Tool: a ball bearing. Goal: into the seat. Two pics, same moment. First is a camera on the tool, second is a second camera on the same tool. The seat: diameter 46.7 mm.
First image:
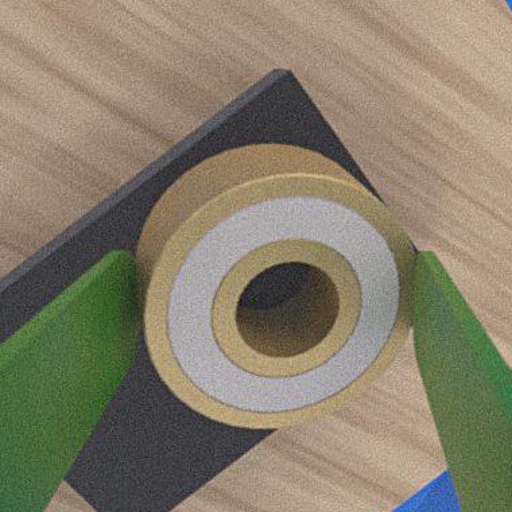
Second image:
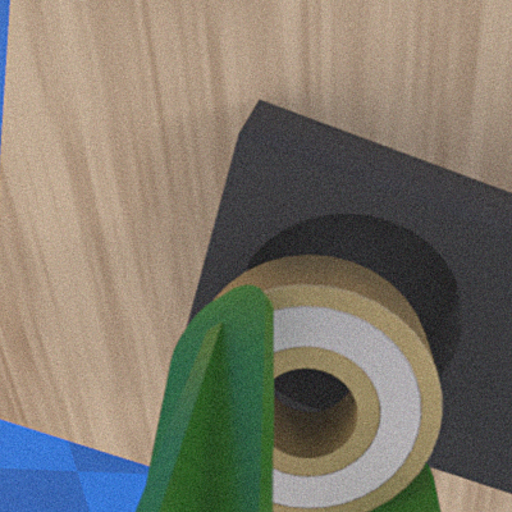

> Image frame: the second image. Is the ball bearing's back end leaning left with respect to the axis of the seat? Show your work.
Leading end at (309, 371)
10 mm back along its center line: (308, 394)
If it were straight, that would be at (304, 402)
The difference has a component of 2.6 px right
At about 5.51 px/mm, that's 2.6 / 5.51 = 0.5 mm
Its back end leans asin(0.5 / 10) = 3° that way, so its leading end points left
Answer: No
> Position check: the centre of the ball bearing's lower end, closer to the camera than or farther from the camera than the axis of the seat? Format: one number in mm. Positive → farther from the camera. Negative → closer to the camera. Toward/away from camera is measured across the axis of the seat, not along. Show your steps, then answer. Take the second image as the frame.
The second image: leading end at (309, 371), seat at (346, 323)
The first image: leading end at (264, 267), seat at (254, 285)
Let g be the gap along the axis, d the offset away from the second image's camera, and s the offset to the right in the second image
s ≈ -5.8 mm
In the second image it looks 10.1 mm out along the axis: 0.51 g + 0.86 d + 0.03 s = 10.1
In the first image it looks -2.5 mm out along the axis: 0.3 g - 0.82 d + 0.49 s = -2.5
Solving: g = 12.9 mm, d = 4.3 mm
Answer: 4.3
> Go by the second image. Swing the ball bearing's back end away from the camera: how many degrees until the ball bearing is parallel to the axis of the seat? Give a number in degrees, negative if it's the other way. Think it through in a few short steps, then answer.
If it were straight, the ball bearing would be seen about 35° from end-on
It's seen about 24° from end-on
Its back end leans 35 - 24 = 11° closer to the camera, so its leading end points farther from the camera
Answer: 11
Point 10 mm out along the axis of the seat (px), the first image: (259, 300)
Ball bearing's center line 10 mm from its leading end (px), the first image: (277, 290)
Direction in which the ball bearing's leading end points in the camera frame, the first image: [-0.29, -0.40, 0.87]
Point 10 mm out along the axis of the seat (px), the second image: (343, 349)
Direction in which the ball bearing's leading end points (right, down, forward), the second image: [0.05, -0.44, 0.89]
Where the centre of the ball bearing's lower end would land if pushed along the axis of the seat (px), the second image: (315, 336)
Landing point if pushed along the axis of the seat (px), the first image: (256, 250)
